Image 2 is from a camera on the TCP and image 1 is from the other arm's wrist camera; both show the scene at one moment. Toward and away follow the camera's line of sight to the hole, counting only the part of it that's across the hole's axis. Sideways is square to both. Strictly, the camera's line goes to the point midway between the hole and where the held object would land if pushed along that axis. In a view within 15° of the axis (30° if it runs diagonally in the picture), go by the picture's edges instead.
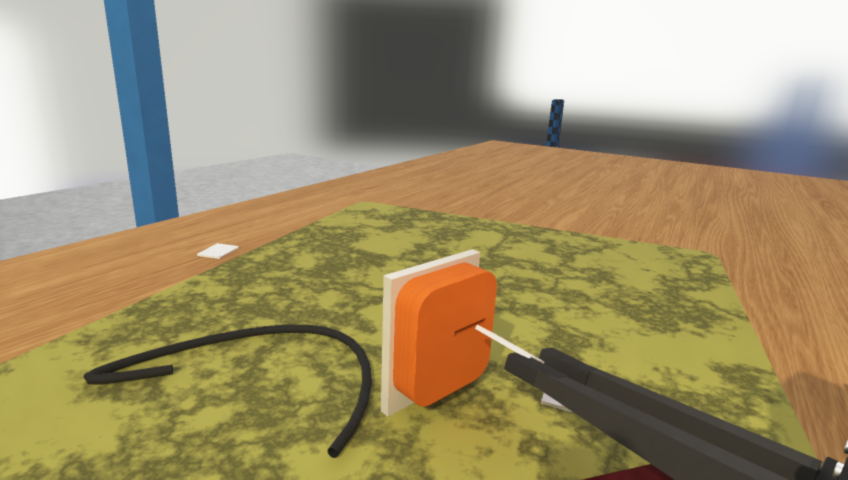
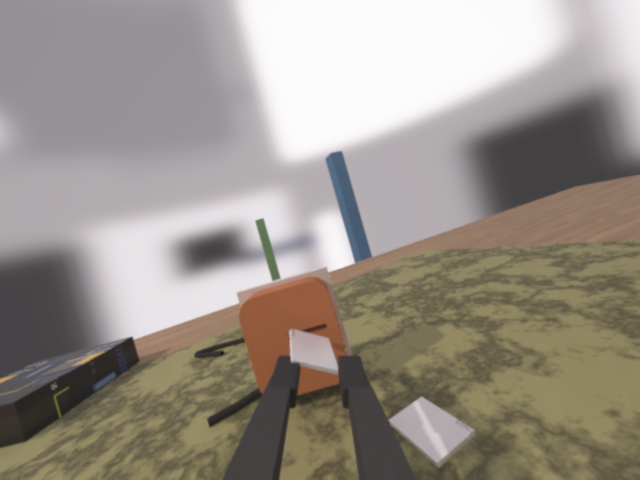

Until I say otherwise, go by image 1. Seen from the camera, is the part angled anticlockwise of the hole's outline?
No
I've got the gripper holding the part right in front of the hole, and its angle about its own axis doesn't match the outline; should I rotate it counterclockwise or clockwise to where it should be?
Rotate it 34° counterclockwise.
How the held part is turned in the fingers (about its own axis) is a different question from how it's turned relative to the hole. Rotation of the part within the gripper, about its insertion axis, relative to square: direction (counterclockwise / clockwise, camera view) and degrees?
clockwise, 19°
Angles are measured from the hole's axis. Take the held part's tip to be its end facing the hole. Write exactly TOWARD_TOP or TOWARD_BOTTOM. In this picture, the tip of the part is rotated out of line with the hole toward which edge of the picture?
TOWARD_TOP
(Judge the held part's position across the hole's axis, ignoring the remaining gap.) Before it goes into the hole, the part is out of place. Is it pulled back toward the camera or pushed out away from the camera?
Pushed out
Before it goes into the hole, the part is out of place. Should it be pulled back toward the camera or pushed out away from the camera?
Pulled back
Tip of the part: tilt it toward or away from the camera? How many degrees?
Away, 9°
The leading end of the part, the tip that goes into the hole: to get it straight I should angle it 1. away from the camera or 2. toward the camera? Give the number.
1
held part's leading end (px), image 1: (484, 330)
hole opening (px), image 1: (470, 327)
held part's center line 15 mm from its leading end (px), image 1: (508, 344)
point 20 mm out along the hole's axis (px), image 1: (499, 342)
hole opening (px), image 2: (307, 331)
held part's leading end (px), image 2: (309, 334)
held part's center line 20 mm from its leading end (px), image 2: (312, 353)
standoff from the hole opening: 8.5 mm
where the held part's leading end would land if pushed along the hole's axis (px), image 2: (309, 329)
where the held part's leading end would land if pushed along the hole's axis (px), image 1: (472, 324)
